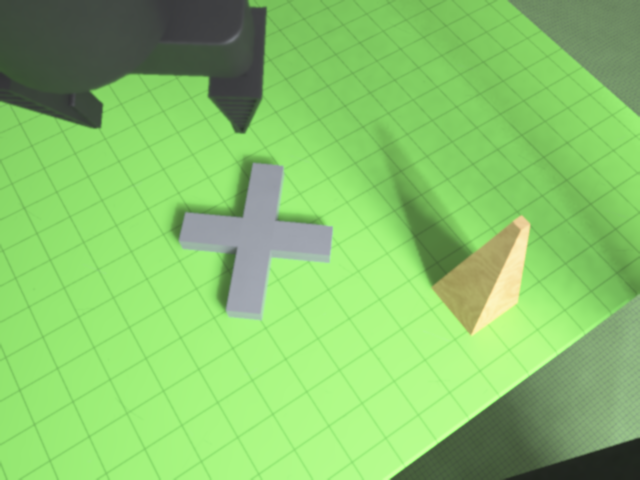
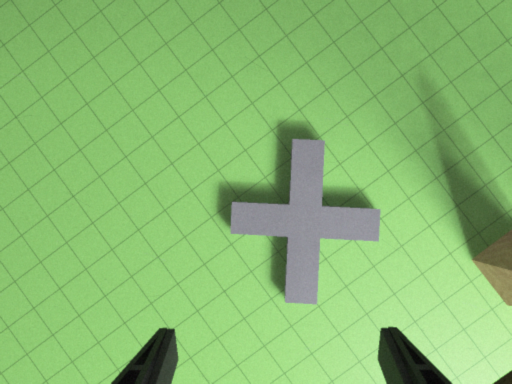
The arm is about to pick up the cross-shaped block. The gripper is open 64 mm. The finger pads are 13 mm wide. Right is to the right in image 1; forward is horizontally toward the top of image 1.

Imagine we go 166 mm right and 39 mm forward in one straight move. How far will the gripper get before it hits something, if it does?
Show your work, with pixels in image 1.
Path of the gripper's tip: [169, 118] to [502, 59]
Height above the table: 180 mm to 180 mm
Nothing is in the way.
Answer: All the way
